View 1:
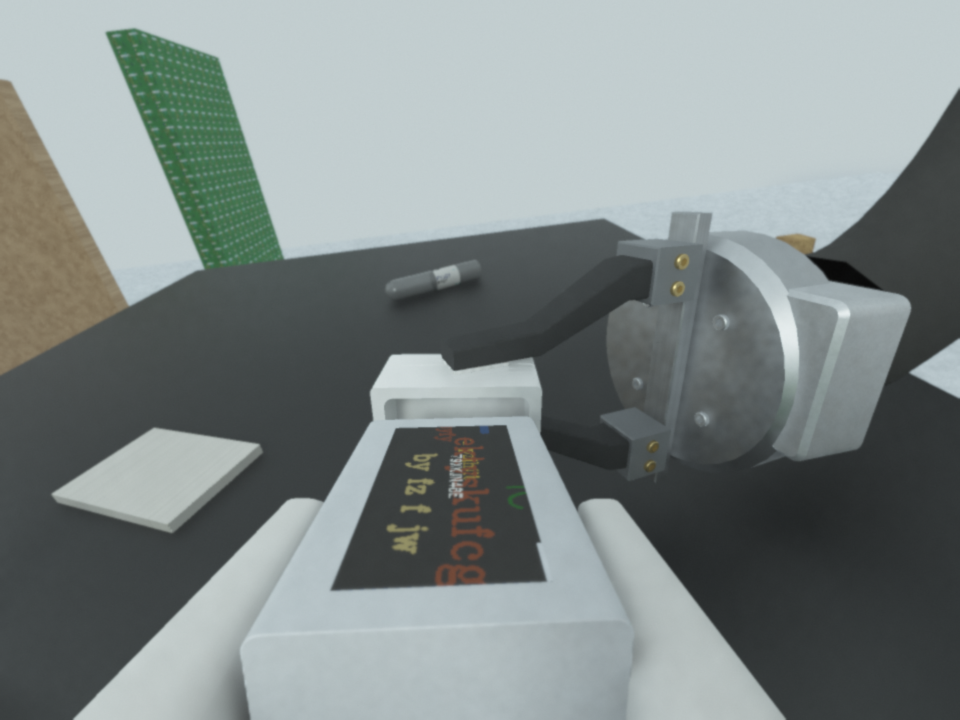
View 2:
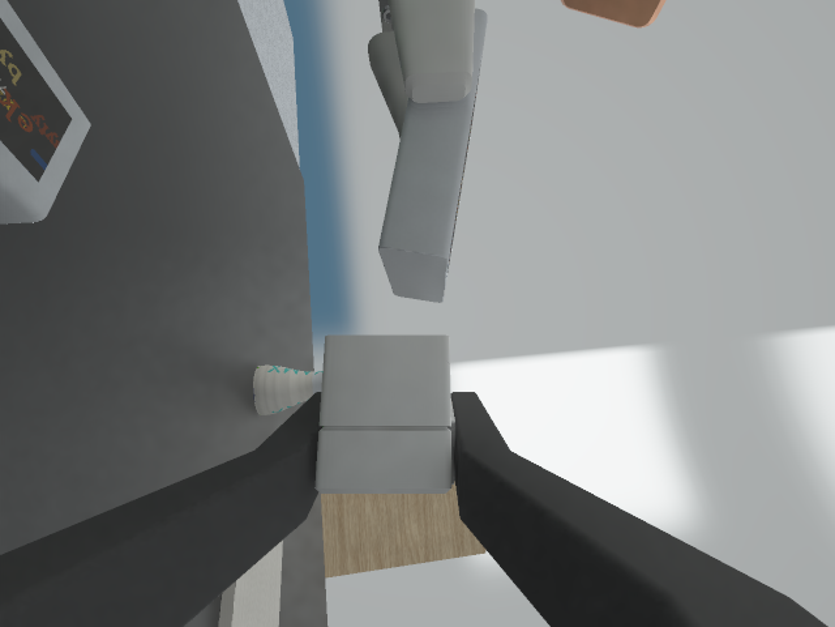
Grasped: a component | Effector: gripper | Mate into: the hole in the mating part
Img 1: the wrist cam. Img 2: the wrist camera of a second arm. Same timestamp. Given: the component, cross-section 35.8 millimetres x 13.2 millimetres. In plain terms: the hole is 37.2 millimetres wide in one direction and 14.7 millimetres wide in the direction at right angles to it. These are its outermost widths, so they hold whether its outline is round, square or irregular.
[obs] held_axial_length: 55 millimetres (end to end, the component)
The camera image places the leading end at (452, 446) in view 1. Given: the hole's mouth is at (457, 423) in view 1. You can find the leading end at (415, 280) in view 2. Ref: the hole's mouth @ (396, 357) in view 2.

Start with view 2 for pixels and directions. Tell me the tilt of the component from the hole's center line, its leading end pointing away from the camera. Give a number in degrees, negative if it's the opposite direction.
3.9
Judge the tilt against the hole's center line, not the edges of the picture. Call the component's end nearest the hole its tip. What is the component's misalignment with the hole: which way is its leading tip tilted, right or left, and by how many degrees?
Left, 9.3 degrees
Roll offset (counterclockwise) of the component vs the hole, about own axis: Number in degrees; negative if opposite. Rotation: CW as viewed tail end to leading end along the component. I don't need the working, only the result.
-0.5
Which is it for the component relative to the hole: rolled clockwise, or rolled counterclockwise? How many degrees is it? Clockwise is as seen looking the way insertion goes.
0.5° clockwise
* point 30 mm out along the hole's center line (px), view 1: (447, 501)
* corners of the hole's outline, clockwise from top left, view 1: (382, 398), (529, 397), (528, 446), (388, 447)
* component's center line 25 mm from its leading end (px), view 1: (449, 509)
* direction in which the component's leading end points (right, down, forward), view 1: [-0.05, -0.21, 0.98]
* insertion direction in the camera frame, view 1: [0.01, -0.37, 0.93]
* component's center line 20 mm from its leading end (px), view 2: (430, 198)
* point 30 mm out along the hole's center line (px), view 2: (398, 228)
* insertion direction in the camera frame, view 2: [0.00, 0.96, -0.27]
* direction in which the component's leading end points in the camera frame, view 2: [-0.17, 0.96, -0.21]
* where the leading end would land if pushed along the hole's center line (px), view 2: (415, 356)
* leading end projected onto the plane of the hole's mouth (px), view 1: (457, 409)
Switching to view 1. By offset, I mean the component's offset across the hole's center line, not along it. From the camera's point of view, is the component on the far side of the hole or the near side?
The near side
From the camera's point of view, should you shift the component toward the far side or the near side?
The far side
